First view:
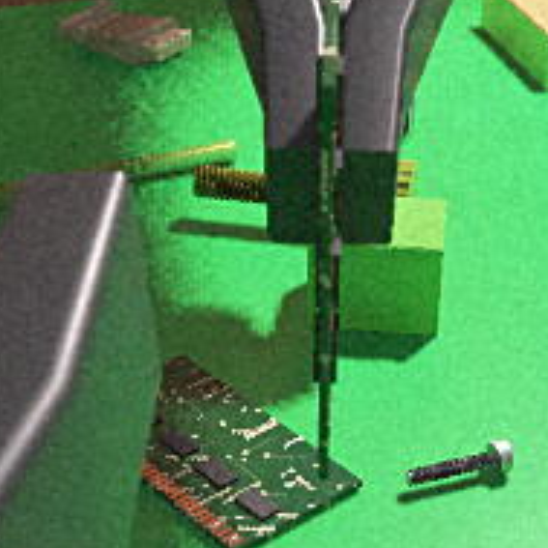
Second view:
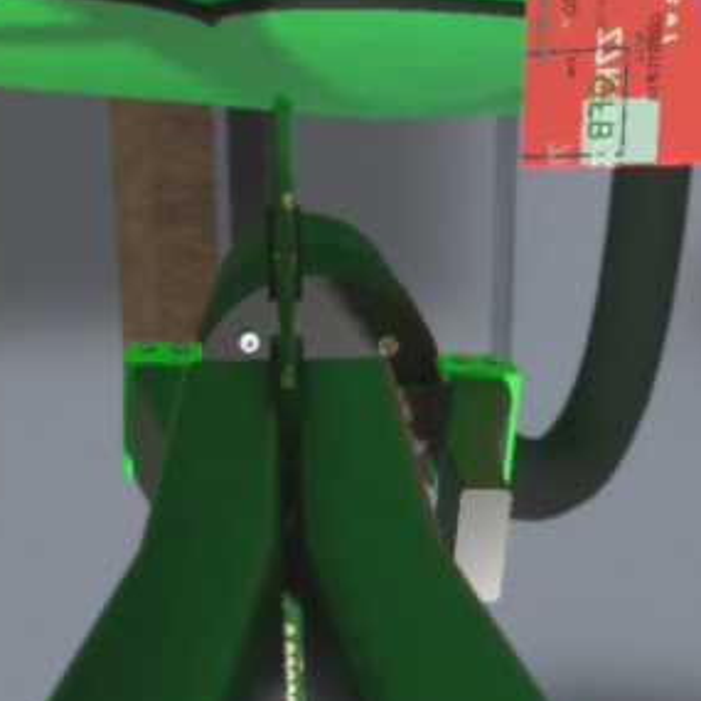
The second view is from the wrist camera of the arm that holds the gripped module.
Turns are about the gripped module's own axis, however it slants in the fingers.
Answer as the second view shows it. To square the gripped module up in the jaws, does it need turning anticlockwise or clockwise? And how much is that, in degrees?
0°
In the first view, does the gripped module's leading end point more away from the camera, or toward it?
toward
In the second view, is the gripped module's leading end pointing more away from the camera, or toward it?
away
